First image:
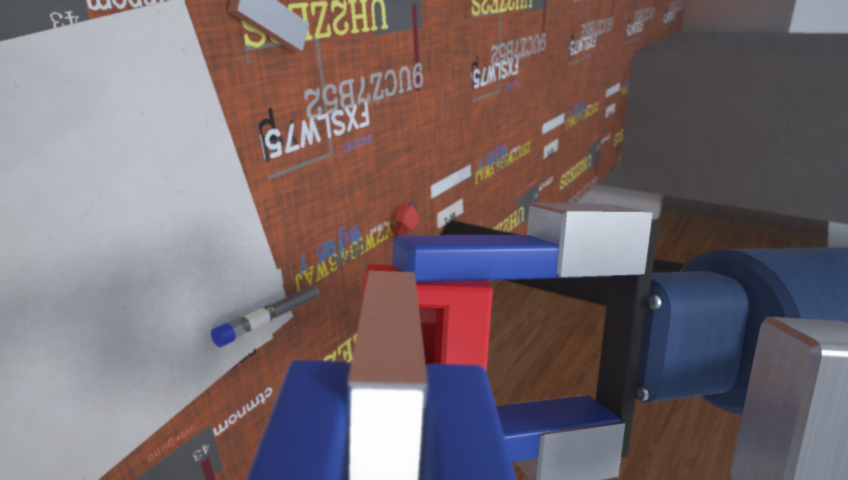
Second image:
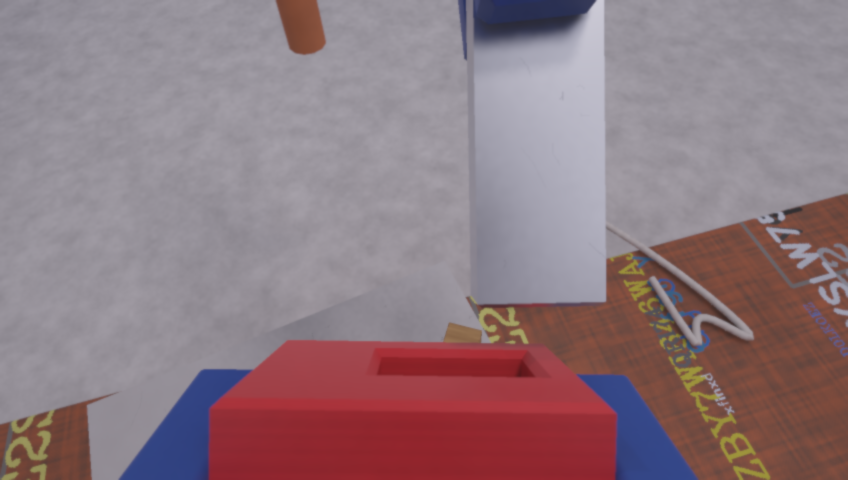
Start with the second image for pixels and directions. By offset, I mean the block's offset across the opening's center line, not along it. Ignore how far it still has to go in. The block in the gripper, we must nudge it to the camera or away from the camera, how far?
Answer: To the camera, 10.1 mm.
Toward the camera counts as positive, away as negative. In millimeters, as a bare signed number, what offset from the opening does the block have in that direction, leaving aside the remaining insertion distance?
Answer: -10.1
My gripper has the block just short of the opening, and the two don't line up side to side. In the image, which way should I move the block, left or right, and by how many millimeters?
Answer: Left, 13.8 mm
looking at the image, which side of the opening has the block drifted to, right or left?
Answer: right
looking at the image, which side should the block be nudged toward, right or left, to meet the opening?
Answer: left
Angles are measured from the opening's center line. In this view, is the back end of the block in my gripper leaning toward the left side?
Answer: Yes
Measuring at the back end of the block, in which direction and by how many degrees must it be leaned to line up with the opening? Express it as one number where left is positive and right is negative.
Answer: -2°
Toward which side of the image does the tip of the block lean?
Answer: Right
